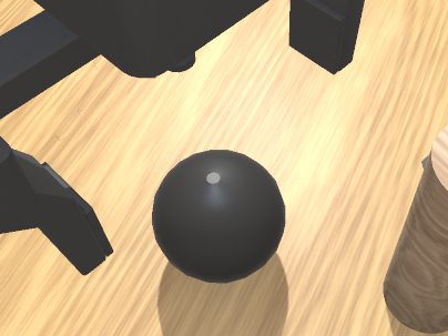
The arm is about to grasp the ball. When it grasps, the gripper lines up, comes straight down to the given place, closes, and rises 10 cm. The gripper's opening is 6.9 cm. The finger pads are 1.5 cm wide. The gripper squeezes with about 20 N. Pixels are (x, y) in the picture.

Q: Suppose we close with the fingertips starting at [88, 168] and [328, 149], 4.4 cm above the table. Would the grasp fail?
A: Yes.
